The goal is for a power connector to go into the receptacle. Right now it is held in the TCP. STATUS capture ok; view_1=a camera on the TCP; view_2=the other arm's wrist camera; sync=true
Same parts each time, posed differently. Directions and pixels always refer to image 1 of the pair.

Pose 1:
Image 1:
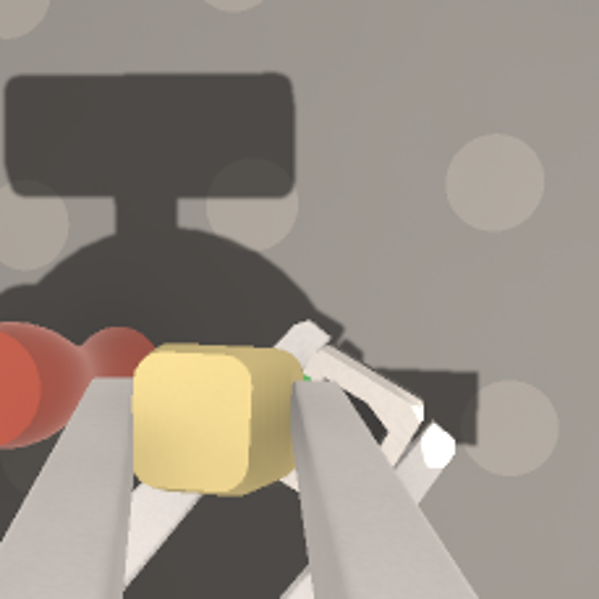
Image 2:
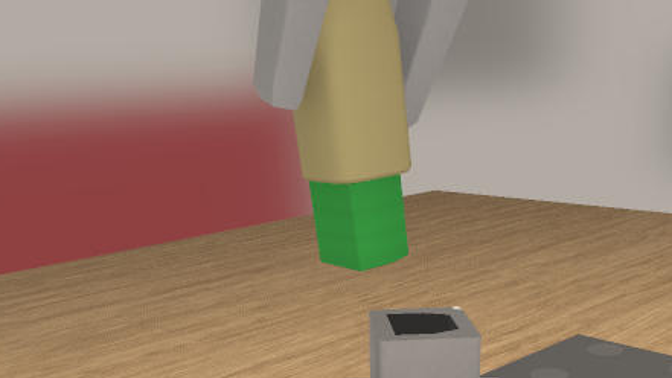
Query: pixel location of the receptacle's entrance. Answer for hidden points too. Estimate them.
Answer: [336, 437]

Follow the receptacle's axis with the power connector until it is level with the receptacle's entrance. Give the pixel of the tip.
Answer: [277, 400]

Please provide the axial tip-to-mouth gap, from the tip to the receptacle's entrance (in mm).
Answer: 13 mm

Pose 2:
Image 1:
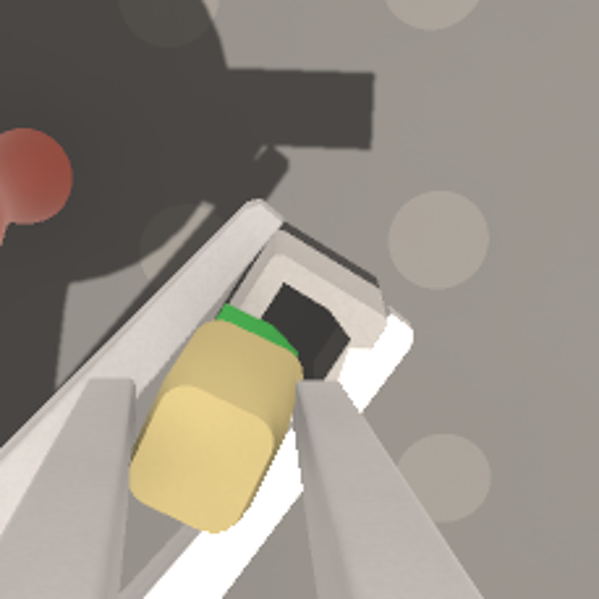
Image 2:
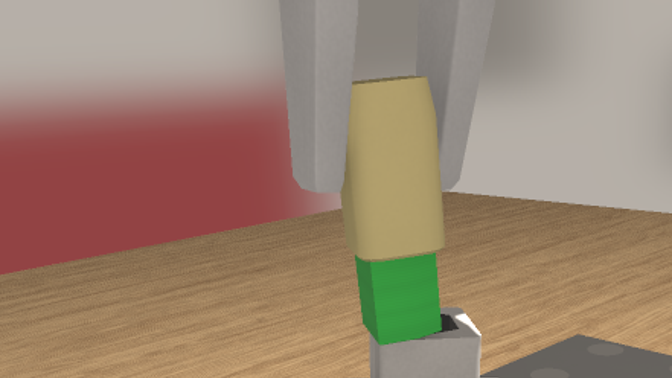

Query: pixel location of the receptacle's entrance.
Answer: [295, 344]

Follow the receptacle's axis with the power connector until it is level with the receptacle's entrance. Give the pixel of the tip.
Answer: [245, 361]

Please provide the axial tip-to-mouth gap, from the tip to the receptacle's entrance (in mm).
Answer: 1 mm

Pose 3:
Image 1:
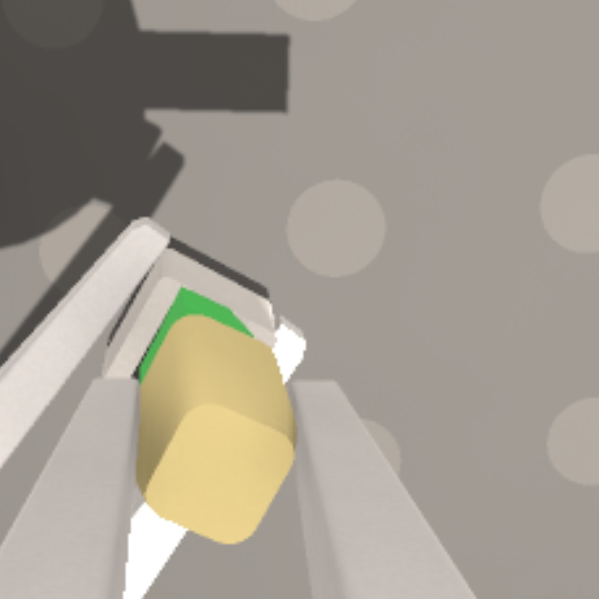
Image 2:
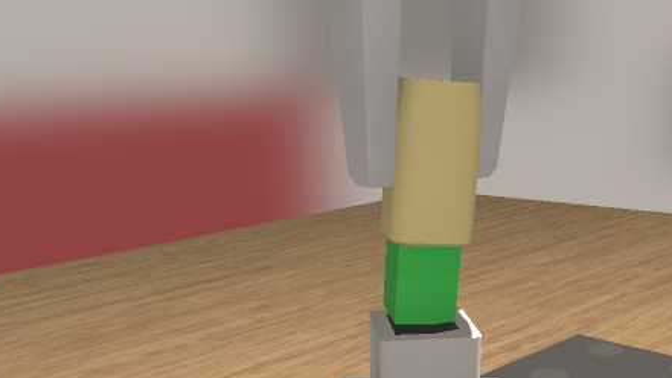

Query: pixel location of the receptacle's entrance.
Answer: [187, 365]

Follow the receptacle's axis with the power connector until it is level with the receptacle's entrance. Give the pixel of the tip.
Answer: [199, 343]

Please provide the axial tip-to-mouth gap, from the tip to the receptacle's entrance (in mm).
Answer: 1 mm

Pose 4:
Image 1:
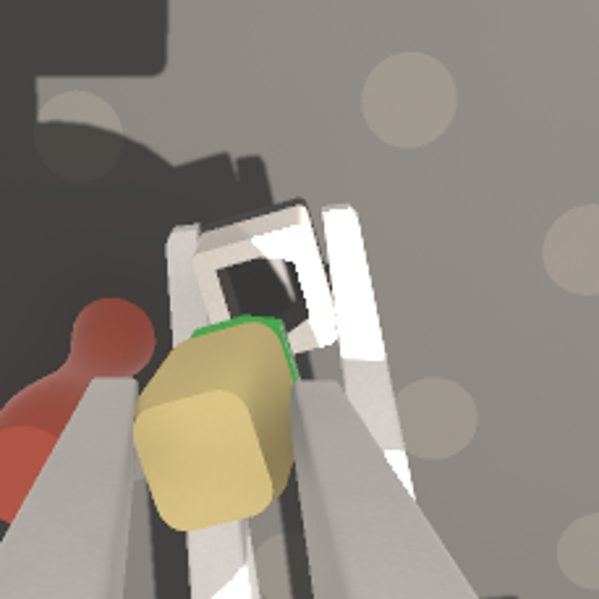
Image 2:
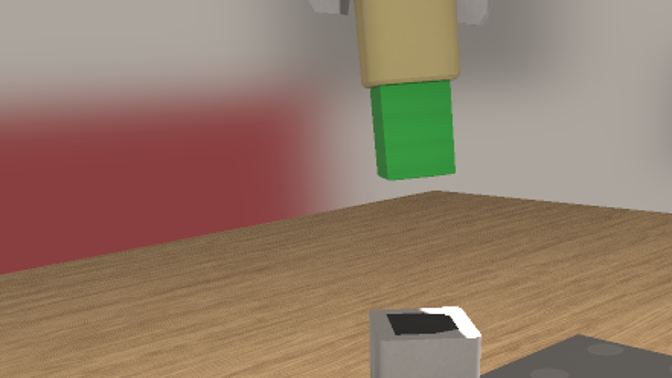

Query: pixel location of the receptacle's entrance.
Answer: [264, 299]

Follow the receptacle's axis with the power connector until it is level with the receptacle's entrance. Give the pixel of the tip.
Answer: [257, 309]

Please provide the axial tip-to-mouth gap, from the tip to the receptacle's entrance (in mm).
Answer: 28 mm
